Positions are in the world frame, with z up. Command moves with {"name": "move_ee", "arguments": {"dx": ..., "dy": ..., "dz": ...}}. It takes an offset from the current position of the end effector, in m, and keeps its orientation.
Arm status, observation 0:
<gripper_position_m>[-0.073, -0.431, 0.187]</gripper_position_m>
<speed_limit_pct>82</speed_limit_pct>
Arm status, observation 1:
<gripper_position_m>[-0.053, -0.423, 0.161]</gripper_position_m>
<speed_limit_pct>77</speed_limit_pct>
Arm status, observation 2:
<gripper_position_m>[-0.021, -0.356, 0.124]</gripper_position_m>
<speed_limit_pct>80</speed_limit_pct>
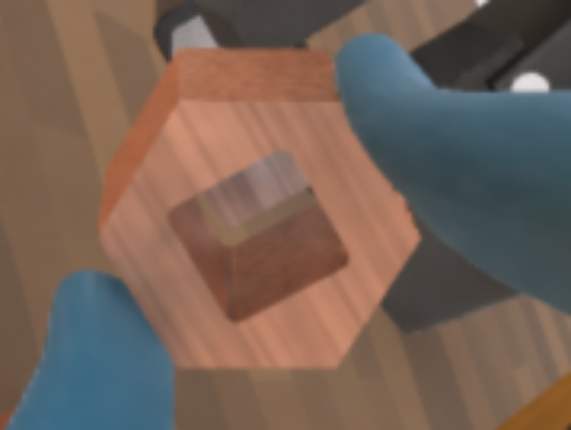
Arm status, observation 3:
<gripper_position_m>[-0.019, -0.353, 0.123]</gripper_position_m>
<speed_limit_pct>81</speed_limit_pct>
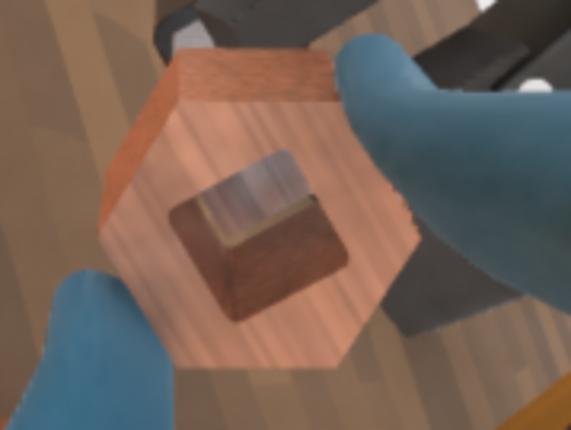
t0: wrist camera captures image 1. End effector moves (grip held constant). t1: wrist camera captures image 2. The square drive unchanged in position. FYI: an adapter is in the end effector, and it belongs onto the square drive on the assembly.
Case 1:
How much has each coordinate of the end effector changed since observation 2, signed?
[0.002, 0.003, -0.001]

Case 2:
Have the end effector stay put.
{"name": "move_ee", "arguments": {"dx": 0.000, "dy": 0.000, "dz": 0.000}}

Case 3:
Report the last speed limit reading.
81%
